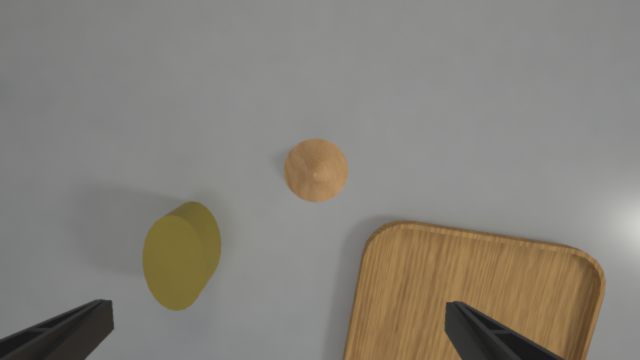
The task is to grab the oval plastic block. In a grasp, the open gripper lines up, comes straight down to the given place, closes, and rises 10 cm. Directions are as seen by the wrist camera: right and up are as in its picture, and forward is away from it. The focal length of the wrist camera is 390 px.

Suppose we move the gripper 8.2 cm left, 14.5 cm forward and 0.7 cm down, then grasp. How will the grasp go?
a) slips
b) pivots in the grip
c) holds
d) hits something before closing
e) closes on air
c

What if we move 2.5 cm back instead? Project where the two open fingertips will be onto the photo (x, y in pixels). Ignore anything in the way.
(51, 354) and (481, 356)

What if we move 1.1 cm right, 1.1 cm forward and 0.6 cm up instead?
(167, 283) and (468, 285)
